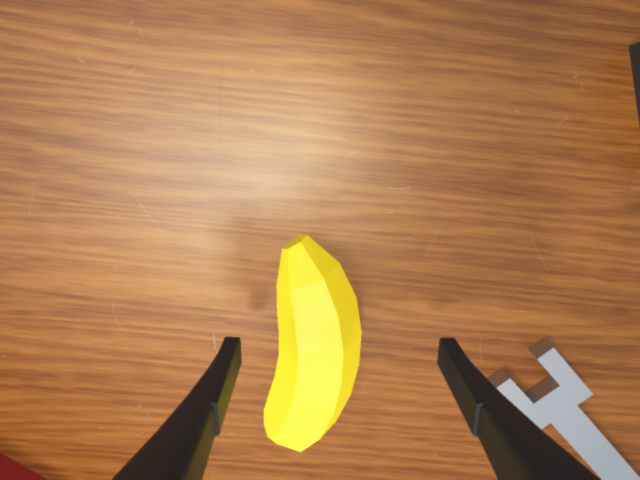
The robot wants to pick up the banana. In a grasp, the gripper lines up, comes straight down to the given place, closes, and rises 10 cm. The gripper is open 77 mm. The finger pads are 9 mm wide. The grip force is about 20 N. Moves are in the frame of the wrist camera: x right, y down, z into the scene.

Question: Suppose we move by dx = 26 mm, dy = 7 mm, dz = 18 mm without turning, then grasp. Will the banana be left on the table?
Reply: Yes.

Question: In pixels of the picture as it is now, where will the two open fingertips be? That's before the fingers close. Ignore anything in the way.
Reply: (309, 354) and (484, 355)

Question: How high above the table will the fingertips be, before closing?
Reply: 18 mm
